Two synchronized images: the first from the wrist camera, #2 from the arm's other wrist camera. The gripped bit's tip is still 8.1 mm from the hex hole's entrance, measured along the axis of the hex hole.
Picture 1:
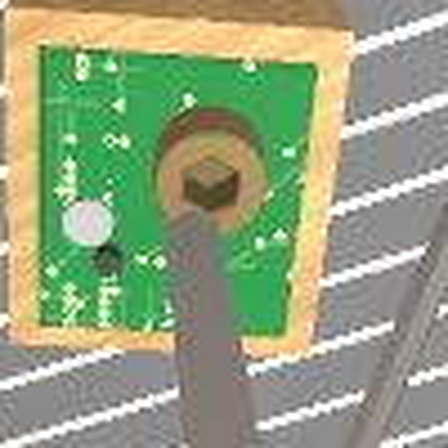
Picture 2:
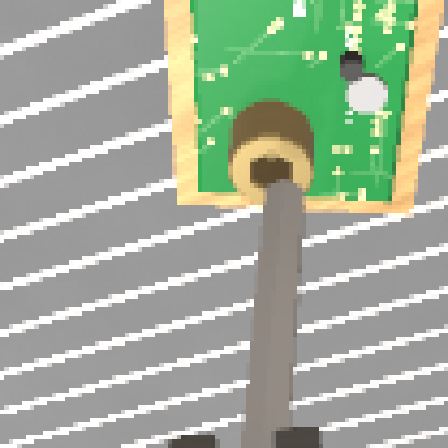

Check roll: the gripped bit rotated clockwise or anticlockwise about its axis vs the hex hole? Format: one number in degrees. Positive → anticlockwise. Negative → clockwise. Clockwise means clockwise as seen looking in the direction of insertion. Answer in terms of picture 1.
5
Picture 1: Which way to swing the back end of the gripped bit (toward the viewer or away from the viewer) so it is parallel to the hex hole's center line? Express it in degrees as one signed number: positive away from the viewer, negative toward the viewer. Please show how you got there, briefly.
Leading end at [191, 235]
30 mm back along its center line: [212, 377]
If it were straight, that would be at [195, 385]
The difference has a component of 6.5 px toward the viewer
At about 9.37 px/mm, that's 6.5 / 9.37 = 0.7 mm
Its back end leans asin(0.7 / 30) = 1° that way, so its leading end points away from the viewer
Final answer: 1
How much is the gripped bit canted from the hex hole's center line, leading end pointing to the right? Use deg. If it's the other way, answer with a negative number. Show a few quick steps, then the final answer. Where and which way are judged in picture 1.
Leading end at [191, 235]
30 mm back along its center line: [212, 377]
If it were straight, that would be at [195, 385]
The difference has a component of 17.2 px to the right
At about 11.25 px/mm, that's 17.2 / 11.25 = 1.5 mm
Its back end leans asin(1.5 / 30) = 3° that way, so its leading end points to the left
Final answer: -3
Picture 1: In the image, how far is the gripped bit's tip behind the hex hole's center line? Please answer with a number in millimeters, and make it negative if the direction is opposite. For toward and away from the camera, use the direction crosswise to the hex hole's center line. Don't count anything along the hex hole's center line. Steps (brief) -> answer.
Picture 1: leading end at [191, 235], hex hole at [211, 187]
Picture 2: leading end at [285, 195], hex hole at [271, 173]
Let g be the gap along the axis, d the offset away from picture 1's camera, and s the offset to the right in picture 1
s ≈ -2.4 mm
In picture 1 it looks 5.1 mm out along the axis: 0.41 g + 0.91 d + 0.02 s = 5.1
In picture 2 it looks 3.0 mm out along the axis: 0.61 g - 0.79 d + 0.08 s = 3.0
Solving: g = 7.9 mm, d = 2.1 mm
Final answer: 2.1
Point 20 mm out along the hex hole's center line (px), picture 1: [216, 267]
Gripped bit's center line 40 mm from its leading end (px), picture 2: [269, 393]
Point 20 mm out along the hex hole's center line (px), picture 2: [269, 259]
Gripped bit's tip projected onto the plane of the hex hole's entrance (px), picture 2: [285, 161]
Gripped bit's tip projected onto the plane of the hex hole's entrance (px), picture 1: [190, 204]
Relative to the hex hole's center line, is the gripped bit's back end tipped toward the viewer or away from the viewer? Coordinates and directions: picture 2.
Away
